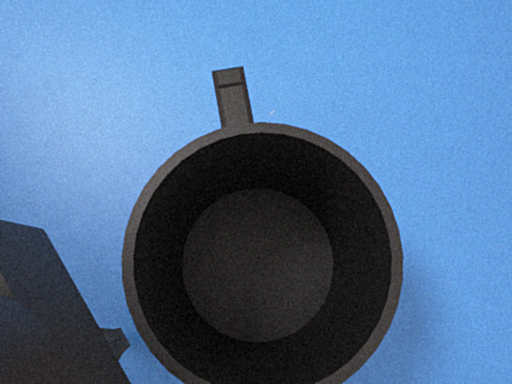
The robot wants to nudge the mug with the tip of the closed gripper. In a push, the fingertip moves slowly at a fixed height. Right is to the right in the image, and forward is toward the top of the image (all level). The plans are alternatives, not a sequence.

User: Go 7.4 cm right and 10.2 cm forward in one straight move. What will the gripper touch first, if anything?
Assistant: The mug

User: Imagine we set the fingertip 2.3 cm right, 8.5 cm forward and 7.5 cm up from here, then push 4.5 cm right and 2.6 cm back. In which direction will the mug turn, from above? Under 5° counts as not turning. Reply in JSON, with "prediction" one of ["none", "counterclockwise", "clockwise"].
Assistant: {"prediction": "clockwise"}

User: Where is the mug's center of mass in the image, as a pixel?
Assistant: [256, 247]

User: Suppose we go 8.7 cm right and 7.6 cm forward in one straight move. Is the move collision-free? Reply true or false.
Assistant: false

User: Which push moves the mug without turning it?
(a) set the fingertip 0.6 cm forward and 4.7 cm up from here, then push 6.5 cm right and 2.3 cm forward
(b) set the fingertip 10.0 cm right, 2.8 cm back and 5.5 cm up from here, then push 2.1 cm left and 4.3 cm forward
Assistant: (b)

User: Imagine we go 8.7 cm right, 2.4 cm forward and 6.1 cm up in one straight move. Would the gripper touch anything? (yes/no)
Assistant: yes

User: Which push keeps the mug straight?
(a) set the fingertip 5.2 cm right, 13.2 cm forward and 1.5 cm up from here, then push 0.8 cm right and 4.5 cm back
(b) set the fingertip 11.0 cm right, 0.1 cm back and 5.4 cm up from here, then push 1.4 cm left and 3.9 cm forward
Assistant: (a)
